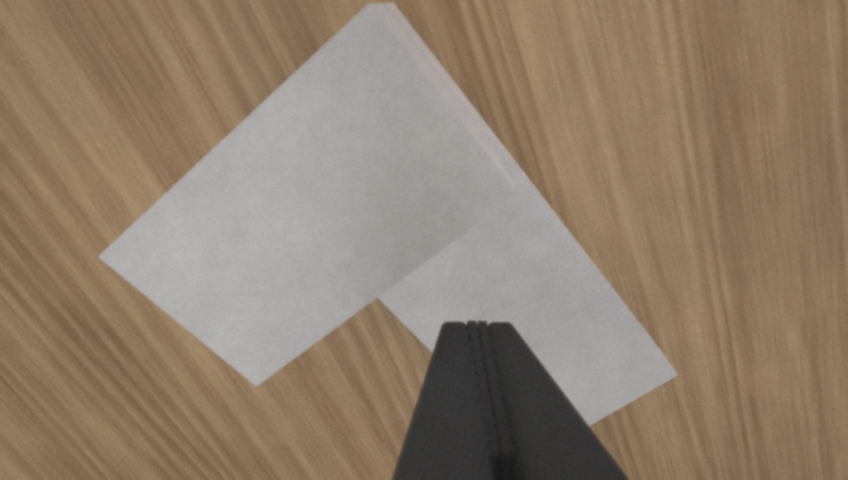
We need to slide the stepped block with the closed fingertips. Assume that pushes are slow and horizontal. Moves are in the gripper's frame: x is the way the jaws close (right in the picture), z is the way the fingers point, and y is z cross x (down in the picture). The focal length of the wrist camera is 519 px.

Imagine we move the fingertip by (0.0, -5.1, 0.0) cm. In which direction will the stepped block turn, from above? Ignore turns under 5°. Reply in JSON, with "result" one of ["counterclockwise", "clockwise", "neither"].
{"result": "counterclockwise"}

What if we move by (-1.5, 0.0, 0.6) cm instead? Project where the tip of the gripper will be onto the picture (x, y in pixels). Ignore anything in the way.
(400, 338)
